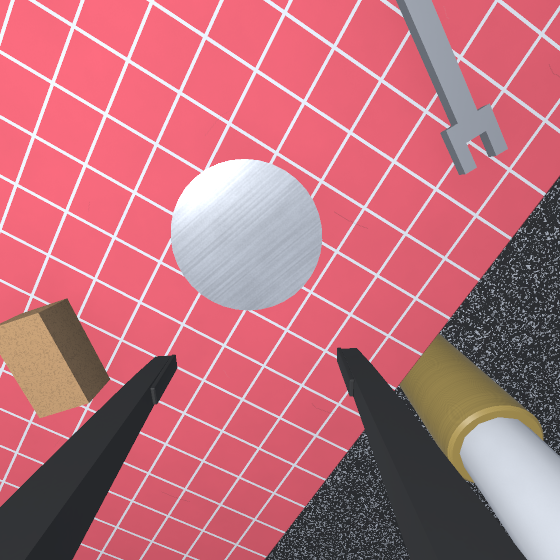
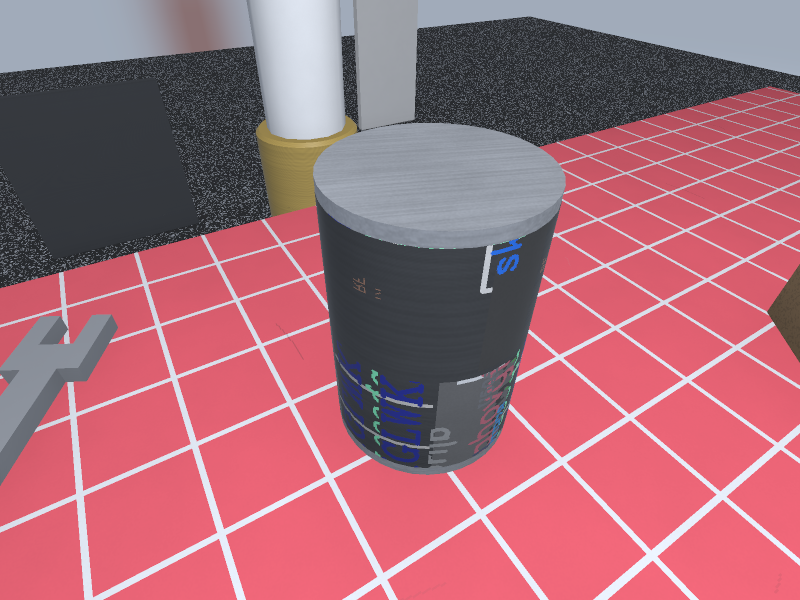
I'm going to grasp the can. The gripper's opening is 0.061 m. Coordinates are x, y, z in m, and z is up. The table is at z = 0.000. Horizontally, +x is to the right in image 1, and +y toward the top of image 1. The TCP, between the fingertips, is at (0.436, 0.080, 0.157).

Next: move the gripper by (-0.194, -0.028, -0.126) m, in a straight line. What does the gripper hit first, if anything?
Nothing
